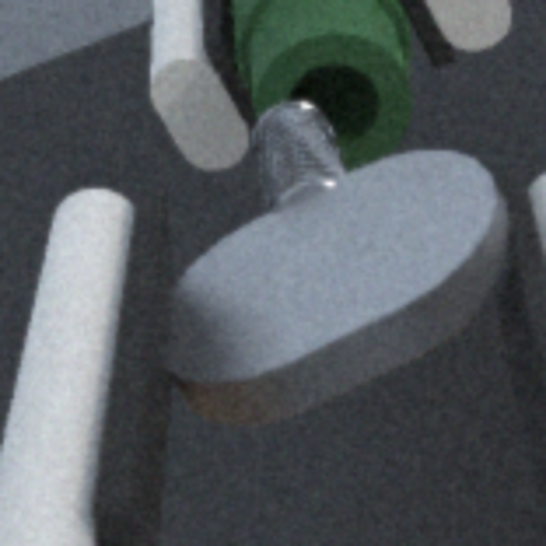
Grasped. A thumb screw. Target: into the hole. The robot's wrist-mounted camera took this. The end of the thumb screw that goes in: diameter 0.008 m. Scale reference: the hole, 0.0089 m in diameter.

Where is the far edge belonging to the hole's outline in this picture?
(339, 145)
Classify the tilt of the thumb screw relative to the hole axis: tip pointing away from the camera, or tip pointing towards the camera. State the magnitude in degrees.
0°
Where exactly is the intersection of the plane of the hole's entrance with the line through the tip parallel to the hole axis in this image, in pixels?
(291, 134)
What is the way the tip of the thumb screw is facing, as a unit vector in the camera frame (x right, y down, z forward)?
[-0.07, -0.30, 0.95]
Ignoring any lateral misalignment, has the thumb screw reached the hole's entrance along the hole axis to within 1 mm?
yes
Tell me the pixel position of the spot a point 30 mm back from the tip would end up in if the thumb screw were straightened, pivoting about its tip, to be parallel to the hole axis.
(313, 312)
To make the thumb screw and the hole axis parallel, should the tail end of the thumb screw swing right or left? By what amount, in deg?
left, 4°
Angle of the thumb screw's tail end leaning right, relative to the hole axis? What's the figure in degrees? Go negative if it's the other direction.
4
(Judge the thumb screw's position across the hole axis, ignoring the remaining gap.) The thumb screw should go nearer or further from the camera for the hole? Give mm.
Nearer, 2 mm.
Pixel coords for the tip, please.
(291, 136)
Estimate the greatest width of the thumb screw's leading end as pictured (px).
79 px
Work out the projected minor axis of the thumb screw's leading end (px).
70 px
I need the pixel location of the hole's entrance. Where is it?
(333, 105)
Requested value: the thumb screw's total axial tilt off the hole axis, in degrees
4°
